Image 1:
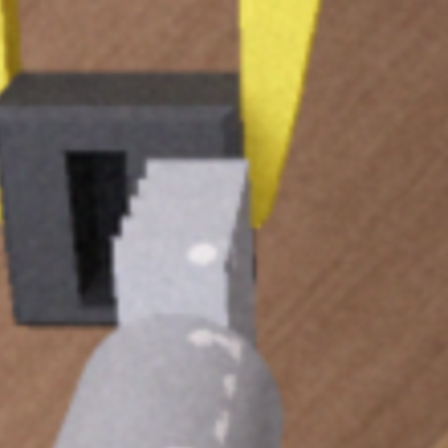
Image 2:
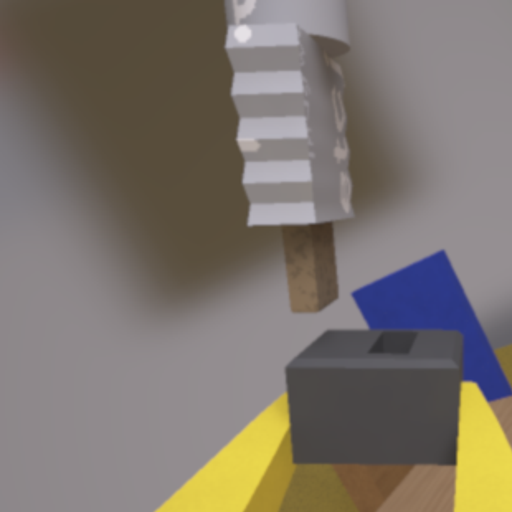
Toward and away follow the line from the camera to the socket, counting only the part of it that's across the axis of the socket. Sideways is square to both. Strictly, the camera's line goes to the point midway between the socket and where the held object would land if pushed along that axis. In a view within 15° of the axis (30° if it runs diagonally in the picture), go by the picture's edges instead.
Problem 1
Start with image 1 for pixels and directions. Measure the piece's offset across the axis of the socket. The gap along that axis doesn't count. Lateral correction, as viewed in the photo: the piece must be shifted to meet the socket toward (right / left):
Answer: Left
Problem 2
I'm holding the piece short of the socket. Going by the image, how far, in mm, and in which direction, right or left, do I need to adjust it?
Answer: 15.6 mm, left
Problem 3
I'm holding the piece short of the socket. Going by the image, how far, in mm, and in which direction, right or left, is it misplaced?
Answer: 15.6 mm, right
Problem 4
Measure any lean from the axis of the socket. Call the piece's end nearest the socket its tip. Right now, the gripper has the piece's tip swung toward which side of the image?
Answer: Left
